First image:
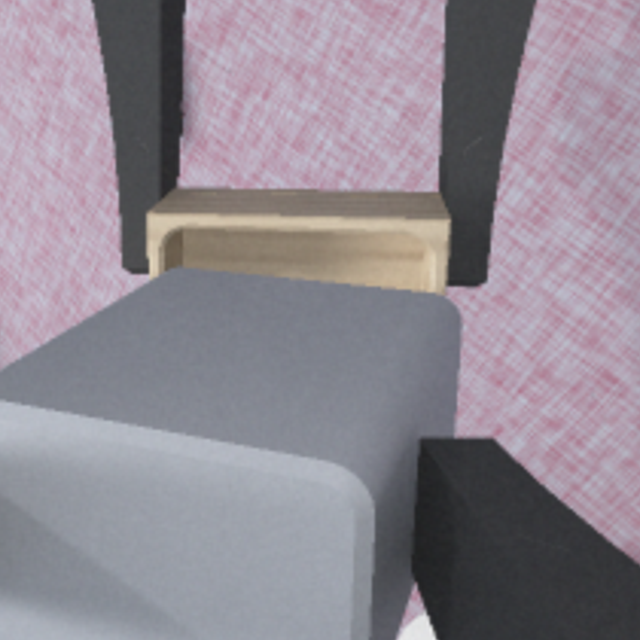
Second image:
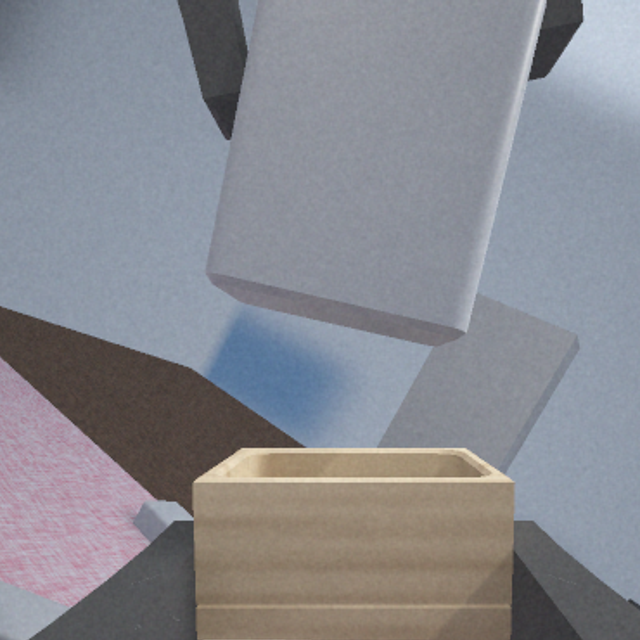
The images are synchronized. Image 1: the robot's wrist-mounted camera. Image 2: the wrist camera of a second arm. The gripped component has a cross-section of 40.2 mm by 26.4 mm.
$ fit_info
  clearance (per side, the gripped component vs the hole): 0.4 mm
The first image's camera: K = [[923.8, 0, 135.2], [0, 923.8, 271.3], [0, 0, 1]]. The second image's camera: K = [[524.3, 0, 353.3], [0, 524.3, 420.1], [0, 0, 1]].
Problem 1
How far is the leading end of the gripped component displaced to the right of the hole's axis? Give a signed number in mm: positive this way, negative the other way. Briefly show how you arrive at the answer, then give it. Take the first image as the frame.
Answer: Leading end at (299,372), hole at (291,316)
Gap along the axis ≈ 24.3 mm
Pushed straight in, it lands at (309,317)
Its miss has a component of 18.1 px to the right
Scale that way ≈ 6.47 px/mm
Offset = 18.1 / 6.47 = 2.8 mm
Answer: 2.8
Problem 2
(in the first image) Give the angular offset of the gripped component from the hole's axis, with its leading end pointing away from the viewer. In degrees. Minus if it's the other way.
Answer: -3
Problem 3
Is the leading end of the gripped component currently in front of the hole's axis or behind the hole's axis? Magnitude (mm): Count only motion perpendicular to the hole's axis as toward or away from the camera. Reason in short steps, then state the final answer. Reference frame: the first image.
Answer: The first image: leading end at (299,372), hole at (291,316)
The second image: leading end at (336,318), hole at (353,461)
Let g be the gap along the axis, d the offset away from the first image's camera, and s the offset to the right in the first image
s ≈ 2.8 mm
In the first image it looks 6.9 mm out along the axis: 0.31 g + 0.95 d - 0.03 s = 6.9
In the second image it looks 24.0 mm out along the axis: 0.99 g + 0.17 d + 0.03 s = 24.0
Solving: g = 24.3 mm, d = -0.6 mm
Answer: 0.6 mm in front
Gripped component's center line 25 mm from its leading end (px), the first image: (233,451)
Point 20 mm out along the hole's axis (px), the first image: (280,361)
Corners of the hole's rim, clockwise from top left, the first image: (162,228), (432,236), (422,406), (165,388)
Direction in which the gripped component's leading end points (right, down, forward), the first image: [0.44, -0.25, 0.86]
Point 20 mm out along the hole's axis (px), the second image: (353,344)
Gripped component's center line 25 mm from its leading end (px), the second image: (369,168)
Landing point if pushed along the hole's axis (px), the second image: (337,461)
